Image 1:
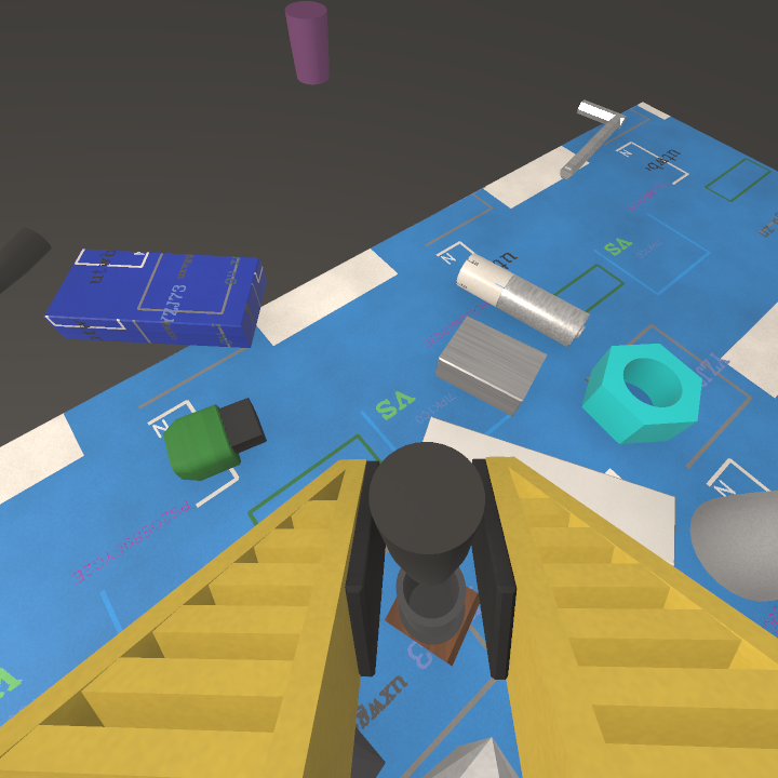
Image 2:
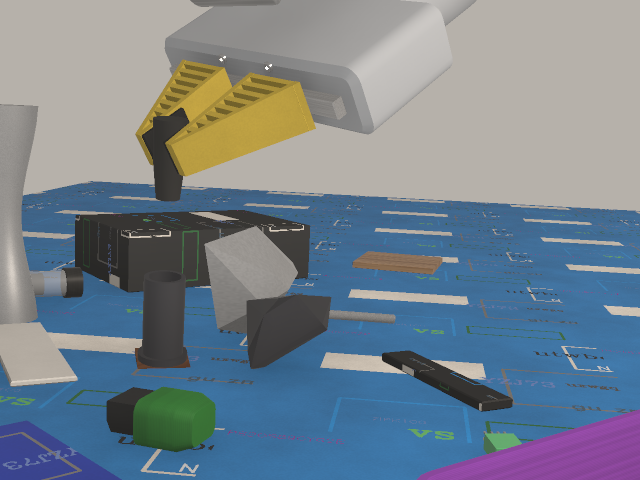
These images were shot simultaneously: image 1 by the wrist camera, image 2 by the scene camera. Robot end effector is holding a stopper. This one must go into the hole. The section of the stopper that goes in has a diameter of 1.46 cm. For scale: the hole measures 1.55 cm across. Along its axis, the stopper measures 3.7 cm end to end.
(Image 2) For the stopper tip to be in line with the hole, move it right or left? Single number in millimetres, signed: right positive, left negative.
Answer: -0.1
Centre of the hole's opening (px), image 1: (430, 587)
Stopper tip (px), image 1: (429, 556)
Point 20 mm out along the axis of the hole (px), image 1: (430, 572)
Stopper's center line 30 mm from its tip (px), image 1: (426, 509)
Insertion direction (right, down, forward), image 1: [0.09, 0.55, 0.83]
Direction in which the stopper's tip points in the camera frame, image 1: [0.09, 0.55, 0.83]
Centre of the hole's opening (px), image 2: (165, 276)
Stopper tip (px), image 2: (167, 198)
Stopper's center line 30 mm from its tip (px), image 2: (170, 133)
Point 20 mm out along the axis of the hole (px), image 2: (166, 235)
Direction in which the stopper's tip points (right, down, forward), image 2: [-0.08, 0.96, 0.27]
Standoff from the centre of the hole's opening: 37.4 mm
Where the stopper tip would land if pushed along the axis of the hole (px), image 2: (165, 276)
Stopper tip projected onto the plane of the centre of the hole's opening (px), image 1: (430, 587)
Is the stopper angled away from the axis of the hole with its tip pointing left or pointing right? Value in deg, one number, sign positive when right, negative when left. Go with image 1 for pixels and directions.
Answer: 0
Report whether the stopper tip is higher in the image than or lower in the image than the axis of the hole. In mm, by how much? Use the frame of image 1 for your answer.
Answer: Lower, 0.1 mm
